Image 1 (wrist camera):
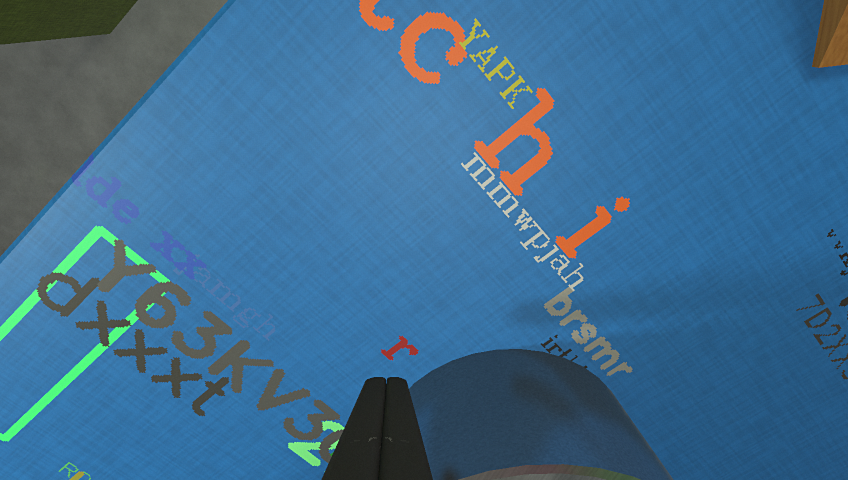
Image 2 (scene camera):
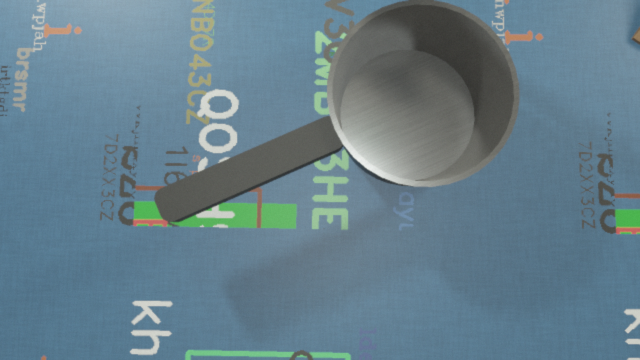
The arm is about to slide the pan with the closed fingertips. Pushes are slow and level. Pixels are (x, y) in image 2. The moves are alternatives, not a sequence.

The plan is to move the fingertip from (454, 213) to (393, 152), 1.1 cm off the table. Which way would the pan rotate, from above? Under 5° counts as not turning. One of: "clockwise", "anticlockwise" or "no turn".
clockwise

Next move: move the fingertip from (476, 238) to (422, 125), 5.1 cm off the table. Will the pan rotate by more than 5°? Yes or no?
No

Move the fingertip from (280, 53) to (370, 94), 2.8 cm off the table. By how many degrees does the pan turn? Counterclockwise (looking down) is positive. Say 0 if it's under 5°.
0

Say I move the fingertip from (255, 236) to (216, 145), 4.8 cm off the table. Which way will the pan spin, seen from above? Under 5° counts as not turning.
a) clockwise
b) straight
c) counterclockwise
a

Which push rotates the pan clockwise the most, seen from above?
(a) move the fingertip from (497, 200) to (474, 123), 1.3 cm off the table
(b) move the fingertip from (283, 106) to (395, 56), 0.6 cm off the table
(b)

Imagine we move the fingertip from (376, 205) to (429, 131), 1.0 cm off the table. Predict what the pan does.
It slides, and turns counterclockwise by about 20° (seen from above).

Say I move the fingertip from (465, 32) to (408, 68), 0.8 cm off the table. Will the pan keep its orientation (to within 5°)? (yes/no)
no
